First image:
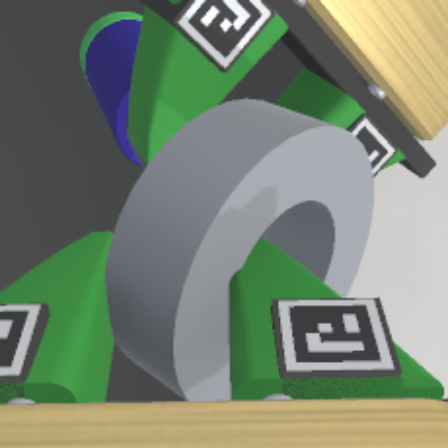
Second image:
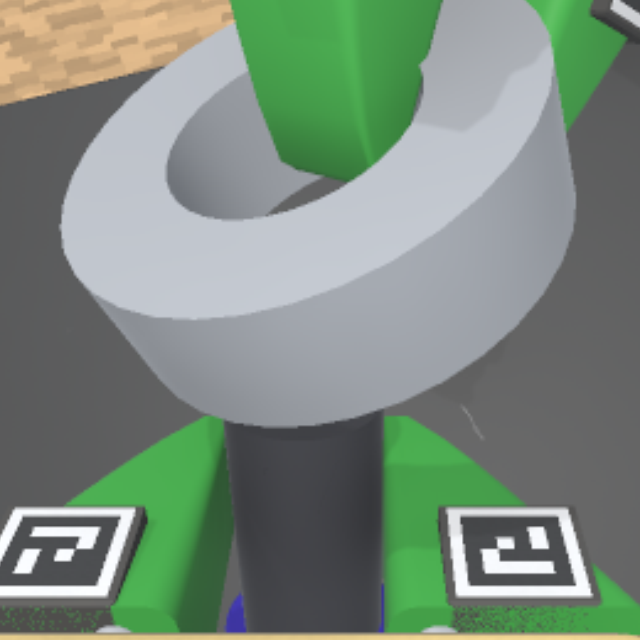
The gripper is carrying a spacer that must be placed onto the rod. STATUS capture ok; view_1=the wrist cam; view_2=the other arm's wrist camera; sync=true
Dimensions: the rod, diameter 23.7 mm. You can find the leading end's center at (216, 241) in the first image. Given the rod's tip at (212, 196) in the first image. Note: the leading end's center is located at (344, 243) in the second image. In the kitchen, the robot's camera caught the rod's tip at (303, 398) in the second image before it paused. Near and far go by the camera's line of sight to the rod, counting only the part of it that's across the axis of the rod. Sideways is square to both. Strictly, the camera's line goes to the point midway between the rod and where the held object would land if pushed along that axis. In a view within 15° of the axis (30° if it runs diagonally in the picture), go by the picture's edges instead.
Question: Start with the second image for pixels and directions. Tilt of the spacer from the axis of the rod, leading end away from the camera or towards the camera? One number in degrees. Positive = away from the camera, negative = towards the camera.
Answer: 21
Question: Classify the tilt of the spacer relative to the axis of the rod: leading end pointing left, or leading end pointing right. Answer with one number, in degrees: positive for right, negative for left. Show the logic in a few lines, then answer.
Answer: Leading end at (344, 243)
10 mm back along its center line: (317, 183)
If it were straight, that would be at (343, 167)
The difference has a component of 26.5 px left
At about 7.9 px/mm, that's 26.5 / 7.9 = 3.4 mm
Its tail end leans asin(3.4 / 10) = 20° that way, so its leading end points right
Answer: 20
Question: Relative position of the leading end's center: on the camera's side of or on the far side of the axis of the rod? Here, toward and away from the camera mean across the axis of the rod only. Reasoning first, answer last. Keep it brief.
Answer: The second image: leading end at (344, 243), rod at (303, 398)
The first image: leading end at (216, 241), rod at (212, 196)
Let g be the gap along the axis, d the offset away from the second image's camera, and s the offset to the right in the second image
s ≈ 6.5 mm
In the second image it looks 20.5 mm out along the axis: 0.88 g + 0.48 d - 0.01 s = 20.5
In the first image it looks -4.3 mm across the axis (right is positive): -0.94 d - 0.34 s = -4.3
Solving: g = 22.2 mm, d = 2.2 mm
Answer: Far side
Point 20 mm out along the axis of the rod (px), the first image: (240, 241)
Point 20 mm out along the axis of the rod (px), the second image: (296, 266)
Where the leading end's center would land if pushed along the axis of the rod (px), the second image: (346, 390)
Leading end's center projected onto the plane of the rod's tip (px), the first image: (186, 190)
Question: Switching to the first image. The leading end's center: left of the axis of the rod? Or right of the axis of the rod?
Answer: Left
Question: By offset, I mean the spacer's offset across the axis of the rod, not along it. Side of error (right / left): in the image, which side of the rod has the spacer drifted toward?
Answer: Left
